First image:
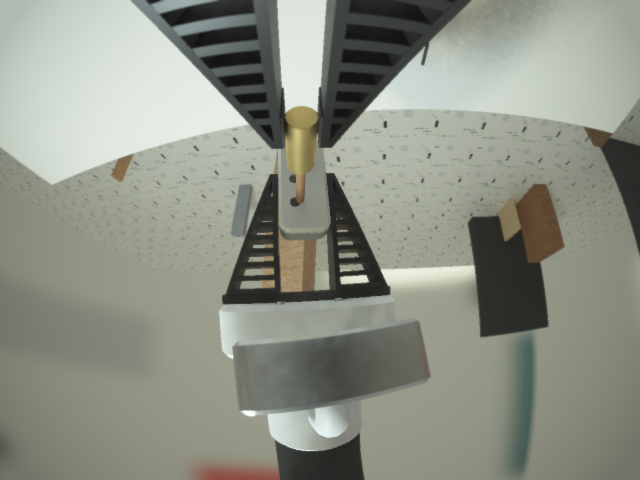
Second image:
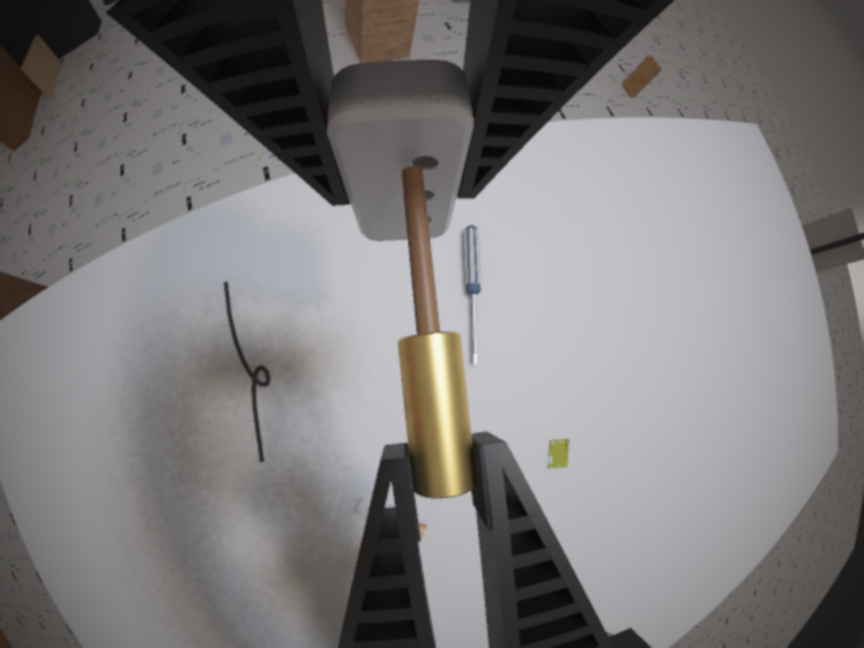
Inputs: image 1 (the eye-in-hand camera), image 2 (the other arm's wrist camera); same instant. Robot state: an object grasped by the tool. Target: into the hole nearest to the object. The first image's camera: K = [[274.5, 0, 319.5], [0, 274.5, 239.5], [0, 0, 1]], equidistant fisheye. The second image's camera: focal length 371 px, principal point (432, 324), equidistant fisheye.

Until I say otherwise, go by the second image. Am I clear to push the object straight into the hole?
Not yet. Swing the object's tail end 2° left, pivoting on its tip. Move the object 3.2 mm right. Then push it straight in.
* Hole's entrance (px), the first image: (295, 201)
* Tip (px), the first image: (300, 199)
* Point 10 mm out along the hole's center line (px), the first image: (295, 194)
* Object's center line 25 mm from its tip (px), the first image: (300, 179)
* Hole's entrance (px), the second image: (424, 163)
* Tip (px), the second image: (411, 171)
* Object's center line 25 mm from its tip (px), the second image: (421, 267)
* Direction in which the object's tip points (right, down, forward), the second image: [-0.10, -0.98, 0.15]
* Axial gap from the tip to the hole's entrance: 2.0 mm
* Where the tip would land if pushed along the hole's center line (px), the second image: (411, 165)
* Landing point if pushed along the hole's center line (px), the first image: (300, 201)
